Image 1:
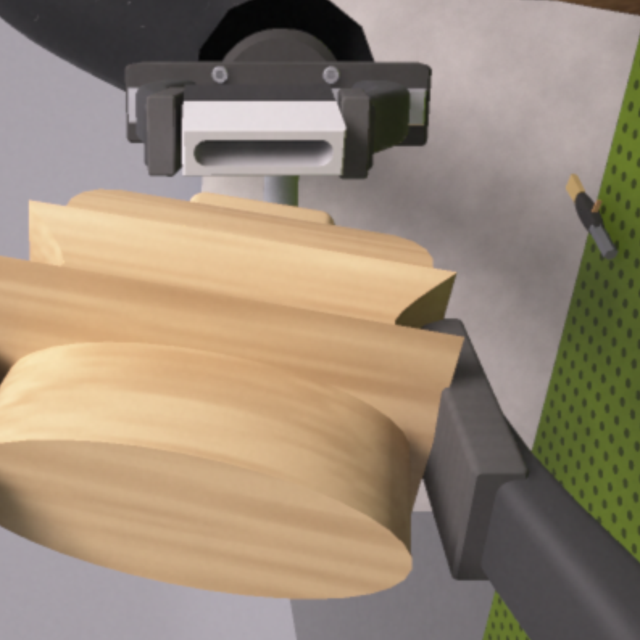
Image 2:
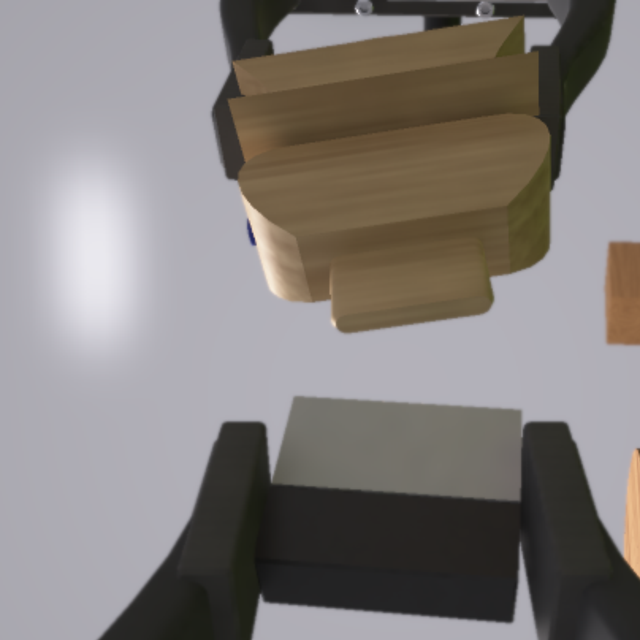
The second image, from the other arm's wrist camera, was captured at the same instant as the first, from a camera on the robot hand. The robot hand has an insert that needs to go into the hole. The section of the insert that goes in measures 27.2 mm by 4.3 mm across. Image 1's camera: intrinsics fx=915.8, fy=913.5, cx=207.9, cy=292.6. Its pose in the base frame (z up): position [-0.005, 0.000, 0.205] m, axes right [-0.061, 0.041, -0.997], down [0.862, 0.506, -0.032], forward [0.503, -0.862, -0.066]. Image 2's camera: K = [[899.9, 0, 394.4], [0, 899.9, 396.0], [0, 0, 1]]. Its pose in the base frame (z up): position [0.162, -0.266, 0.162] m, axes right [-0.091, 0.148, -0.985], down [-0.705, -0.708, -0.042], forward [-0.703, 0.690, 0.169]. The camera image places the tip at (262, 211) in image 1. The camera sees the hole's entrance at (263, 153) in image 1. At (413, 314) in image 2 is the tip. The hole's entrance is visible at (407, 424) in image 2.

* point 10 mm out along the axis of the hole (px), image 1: (266, 172)
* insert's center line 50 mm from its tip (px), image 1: (218, 365)
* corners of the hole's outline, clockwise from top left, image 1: (194, 139), (333, 139), (331, 166), (194, 166)
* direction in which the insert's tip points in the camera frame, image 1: [0.17, -0.51, 0.84]
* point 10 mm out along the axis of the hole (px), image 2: (414, 377)
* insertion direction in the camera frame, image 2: [-0.11, 0.72, -0.69]
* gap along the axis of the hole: 21.9 mm
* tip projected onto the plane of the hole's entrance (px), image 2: (398, 412)
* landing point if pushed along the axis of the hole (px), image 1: (256, 165)

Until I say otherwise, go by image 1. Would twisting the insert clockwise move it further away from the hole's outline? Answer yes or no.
Yes

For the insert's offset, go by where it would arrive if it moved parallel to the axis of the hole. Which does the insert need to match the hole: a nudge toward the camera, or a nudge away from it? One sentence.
It needs a nudge toward the camera.

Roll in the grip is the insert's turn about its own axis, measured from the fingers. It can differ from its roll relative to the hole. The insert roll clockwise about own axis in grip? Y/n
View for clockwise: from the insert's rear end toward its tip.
yes

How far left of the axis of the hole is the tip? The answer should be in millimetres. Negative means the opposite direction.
1.6

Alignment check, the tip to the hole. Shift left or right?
right

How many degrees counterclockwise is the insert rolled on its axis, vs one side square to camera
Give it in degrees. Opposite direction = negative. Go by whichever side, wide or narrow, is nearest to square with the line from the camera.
7

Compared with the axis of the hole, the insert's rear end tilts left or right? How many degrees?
left, 10 deg
